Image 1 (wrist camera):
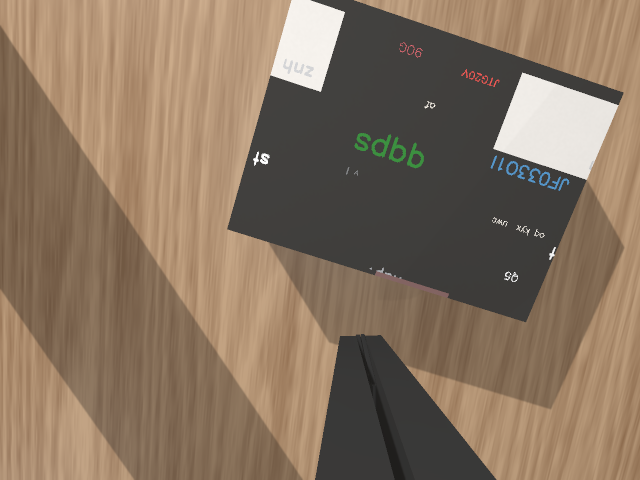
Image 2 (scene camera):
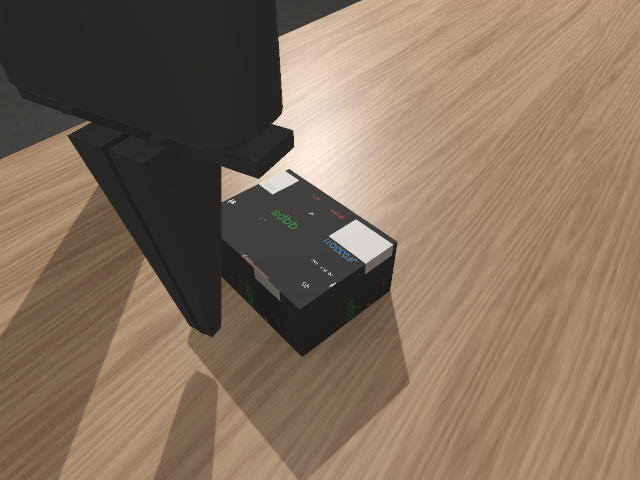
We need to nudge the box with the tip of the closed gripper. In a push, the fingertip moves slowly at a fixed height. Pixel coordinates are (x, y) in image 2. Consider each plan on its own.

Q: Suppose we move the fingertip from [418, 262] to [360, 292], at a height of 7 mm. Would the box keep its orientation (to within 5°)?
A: No

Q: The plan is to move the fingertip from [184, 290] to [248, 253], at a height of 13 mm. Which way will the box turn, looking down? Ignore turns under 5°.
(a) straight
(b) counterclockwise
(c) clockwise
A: c

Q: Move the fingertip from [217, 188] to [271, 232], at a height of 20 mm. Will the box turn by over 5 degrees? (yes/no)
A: no

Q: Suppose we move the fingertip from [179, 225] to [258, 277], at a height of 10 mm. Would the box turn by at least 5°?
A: Yes.

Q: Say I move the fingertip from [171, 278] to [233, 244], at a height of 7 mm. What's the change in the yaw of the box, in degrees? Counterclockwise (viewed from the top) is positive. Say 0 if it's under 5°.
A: -21

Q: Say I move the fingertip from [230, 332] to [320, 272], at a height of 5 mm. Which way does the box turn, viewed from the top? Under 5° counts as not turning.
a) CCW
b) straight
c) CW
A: a

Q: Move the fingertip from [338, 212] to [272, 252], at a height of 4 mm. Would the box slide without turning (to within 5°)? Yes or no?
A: No

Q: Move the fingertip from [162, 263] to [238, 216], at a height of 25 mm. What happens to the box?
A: It slides, and turns clockwise by about 25° (seen from above).

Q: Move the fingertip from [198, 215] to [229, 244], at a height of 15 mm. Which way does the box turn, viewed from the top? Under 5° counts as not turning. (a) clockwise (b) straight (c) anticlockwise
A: c

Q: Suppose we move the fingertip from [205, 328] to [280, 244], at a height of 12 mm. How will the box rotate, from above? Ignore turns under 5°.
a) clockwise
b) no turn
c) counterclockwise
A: a
